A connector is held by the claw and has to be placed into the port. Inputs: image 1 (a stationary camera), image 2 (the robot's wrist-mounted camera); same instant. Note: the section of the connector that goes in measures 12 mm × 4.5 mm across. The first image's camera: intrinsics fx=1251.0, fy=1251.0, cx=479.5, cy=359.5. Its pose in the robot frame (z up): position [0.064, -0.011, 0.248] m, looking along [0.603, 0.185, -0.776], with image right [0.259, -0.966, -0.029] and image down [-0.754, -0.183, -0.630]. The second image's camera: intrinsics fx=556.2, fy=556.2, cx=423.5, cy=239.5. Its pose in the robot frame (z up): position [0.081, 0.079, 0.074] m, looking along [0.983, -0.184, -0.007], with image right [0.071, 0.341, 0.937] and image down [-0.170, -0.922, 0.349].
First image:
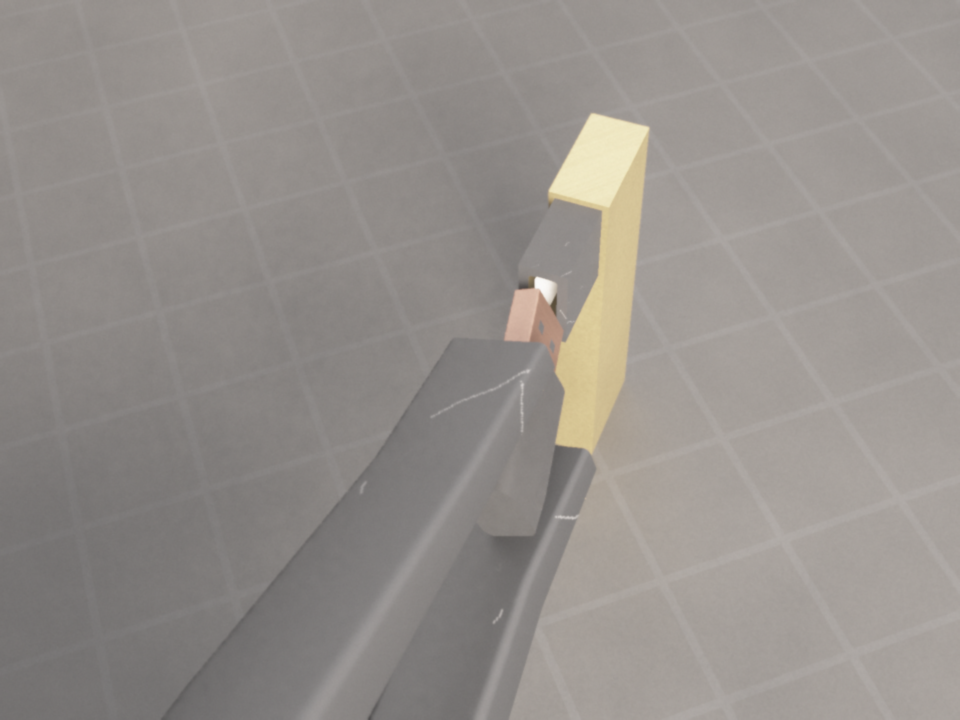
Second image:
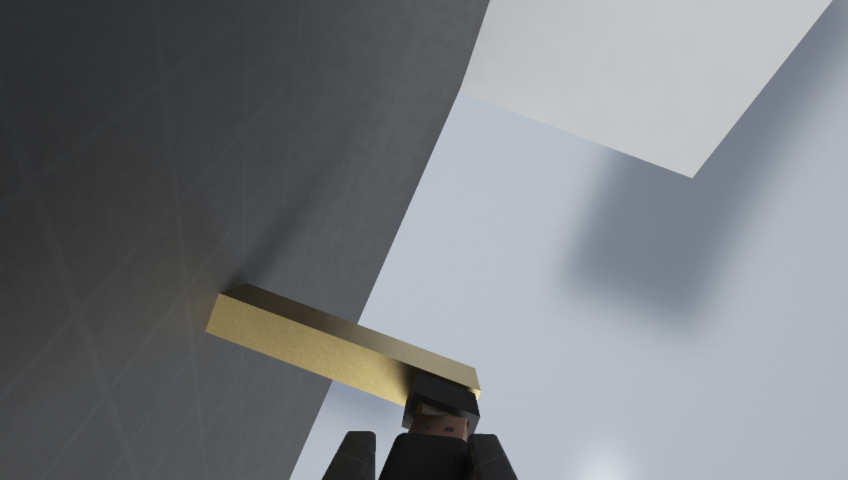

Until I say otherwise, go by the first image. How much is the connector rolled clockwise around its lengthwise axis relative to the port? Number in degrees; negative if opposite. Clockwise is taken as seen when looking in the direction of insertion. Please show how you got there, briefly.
Across its tip, its midline runs from (527, 311) to (552, 309)
Matched to the port, that would run from (526, 308) to (553, 311)
So it's rolled about 19° counterclockwise
Answer: -19

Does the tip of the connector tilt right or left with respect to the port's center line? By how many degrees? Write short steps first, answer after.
Tip at (539, 310)
30 mm back along its center line: (506, 466)
If it were straight, that would be at (469, 448)
The difference has a component of 42.2 px right
At about 6.55 px/mm, that's 42.2 / 6.55 = 6.4 mm
Its tail end leans asin(6.4 / 30) = 12° that way, so its tip points left
Answer: left, 12 degrees

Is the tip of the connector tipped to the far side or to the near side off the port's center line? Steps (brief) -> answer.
If it were straight, the connector would be seen about 52° from end-on
It's seen about 54° from end-on
Its tail end leans 54 - 52 = 2° to the far side, so its tip points to the near side
Answer: near side
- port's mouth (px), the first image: (542, 304)
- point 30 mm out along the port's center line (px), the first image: (472, 441)
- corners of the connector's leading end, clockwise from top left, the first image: (514, 289), (540, 286), (564, 330), (539, 332)
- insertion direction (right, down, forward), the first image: [0.39, -0.72, 0.57]
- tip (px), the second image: (440, 424)
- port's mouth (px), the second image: (440, 421)
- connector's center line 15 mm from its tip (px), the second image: (429, 462)
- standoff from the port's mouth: 1.3 mm
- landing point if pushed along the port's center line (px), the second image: (440, 422)
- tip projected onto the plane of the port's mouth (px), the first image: (542, 304)
